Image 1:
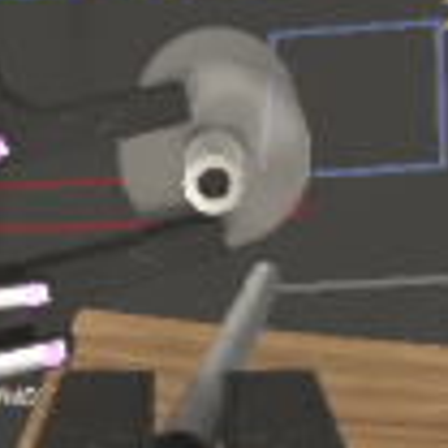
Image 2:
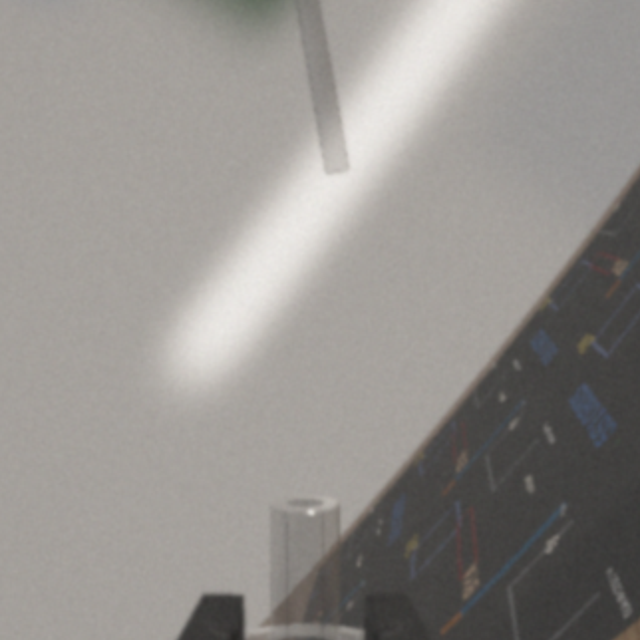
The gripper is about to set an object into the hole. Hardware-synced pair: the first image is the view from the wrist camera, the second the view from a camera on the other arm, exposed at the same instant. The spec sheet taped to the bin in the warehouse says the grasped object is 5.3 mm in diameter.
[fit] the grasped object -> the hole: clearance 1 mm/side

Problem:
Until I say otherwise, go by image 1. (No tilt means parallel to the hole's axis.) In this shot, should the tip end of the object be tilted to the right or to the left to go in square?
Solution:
It should be tilted to the left.
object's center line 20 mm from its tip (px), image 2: [321, 79]
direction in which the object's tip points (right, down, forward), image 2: [0.16, 0.99, 0.04]

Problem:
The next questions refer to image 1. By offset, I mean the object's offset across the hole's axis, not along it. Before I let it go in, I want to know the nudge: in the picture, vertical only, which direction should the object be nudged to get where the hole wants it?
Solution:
Up
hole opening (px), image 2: [304, 502]

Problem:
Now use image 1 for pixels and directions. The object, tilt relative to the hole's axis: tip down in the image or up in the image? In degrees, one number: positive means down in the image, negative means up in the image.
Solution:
9
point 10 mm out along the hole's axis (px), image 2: [304, 452]
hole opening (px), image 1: [213, 183]
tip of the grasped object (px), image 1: [265, 278]
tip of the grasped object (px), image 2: [337, 171]
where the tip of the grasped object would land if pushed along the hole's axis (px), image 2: [337, 493]

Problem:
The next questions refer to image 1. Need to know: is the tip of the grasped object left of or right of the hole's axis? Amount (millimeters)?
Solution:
9.5 mm right

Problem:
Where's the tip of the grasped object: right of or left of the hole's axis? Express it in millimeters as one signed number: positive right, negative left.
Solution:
9.5
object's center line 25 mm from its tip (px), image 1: [258, 293]
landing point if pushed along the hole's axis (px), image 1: [258, 203]
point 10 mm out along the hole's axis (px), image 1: [213, 192]
